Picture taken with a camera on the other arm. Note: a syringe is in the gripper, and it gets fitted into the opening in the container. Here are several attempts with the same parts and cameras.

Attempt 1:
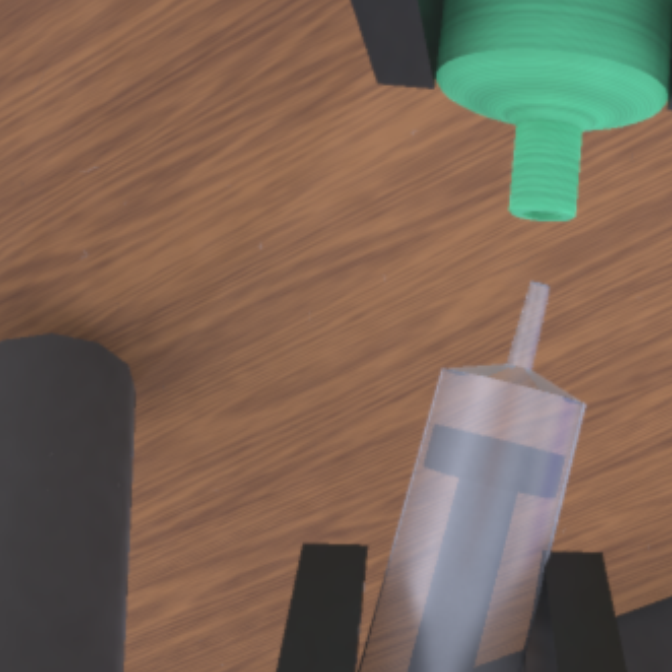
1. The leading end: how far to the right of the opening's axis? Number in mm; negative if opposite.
1
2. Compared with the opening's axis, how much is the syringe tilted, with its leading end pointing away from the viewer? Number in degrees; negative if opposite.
2

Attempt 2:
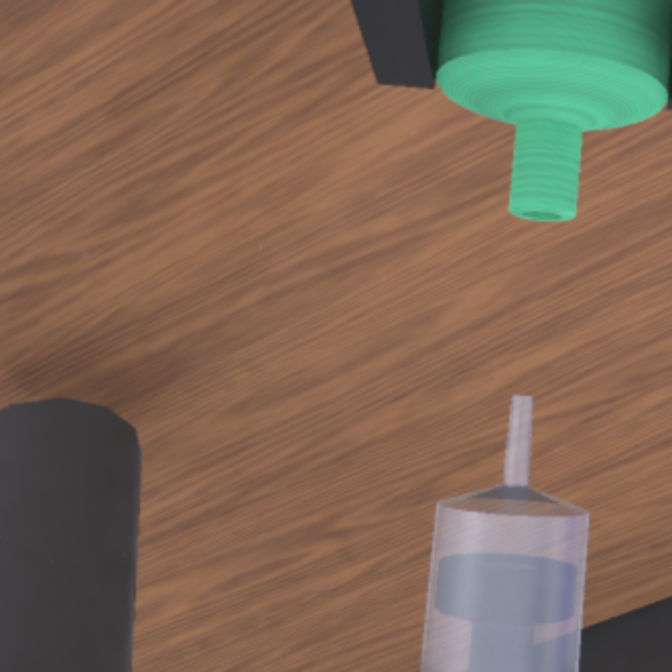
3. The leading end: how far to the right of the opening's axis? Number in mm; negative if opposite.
-1
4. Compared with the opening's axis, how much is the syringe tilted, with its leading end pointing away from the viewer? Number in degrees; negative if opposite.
0

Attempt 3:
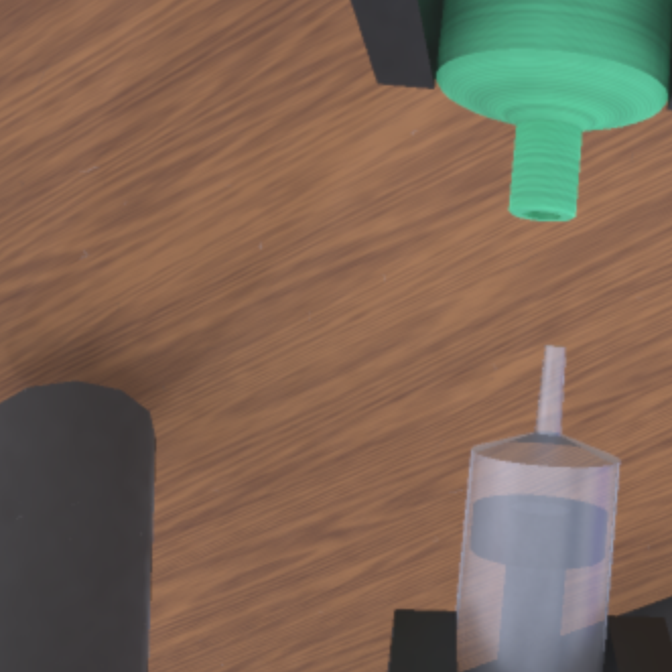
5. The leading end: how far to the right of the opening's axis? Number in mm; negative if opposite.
4
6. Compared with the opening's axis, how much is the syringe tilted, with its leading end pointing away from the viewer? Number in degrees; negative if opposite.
-6

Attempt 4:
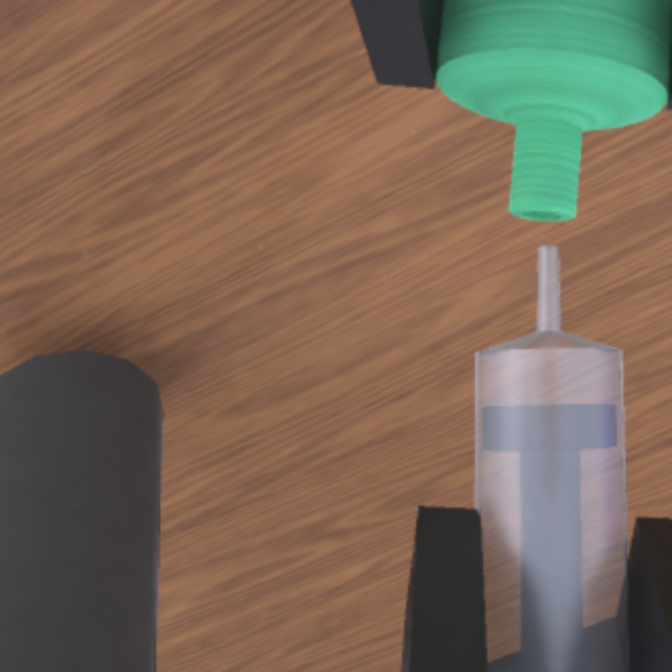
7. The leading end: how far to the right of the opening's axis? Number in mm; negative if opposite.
1
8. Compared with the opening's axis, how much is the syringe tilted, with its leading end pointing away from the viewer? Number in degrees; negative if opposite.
-1

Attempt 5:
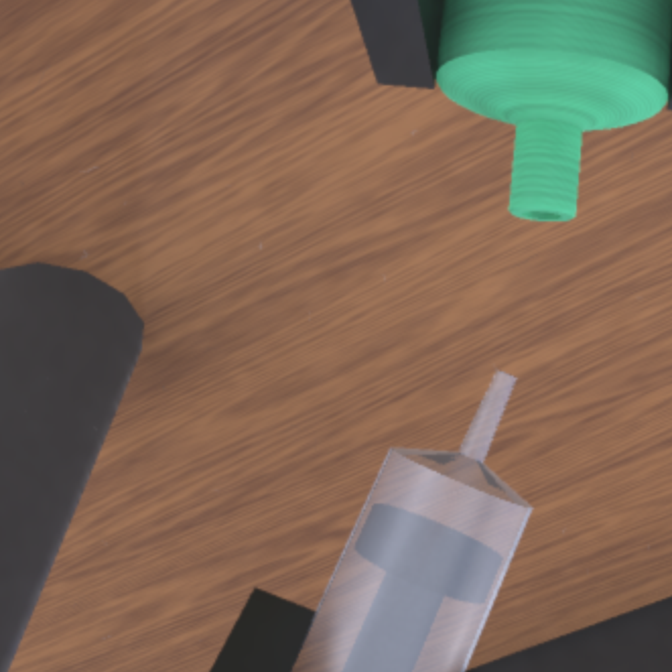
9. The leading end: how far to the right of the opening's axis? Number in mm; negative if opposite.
-3
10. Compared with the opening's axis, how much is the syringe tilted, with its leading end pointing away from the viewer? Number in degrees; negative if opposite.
1

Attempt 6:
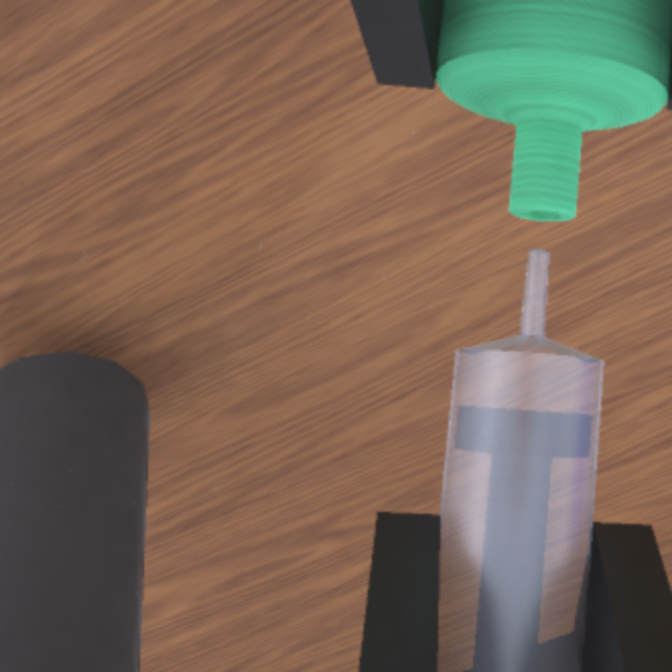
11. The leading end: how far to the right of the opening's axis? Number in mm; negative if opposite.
0
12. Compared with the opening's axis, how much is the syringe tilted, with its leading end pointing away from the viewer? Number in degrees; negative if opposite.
0

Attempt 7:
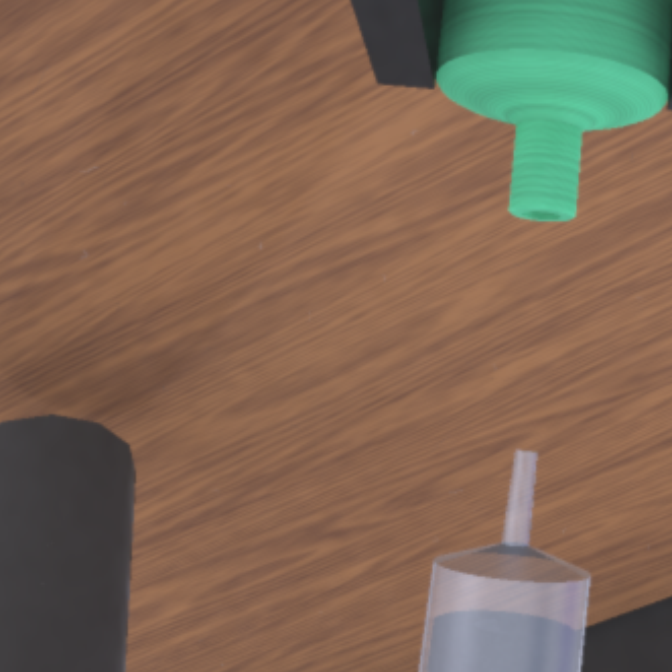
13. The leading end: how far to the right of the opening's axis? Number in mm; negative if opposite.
1
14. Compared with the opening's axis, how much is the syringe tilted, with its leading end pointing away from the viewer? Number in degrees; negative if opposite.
0
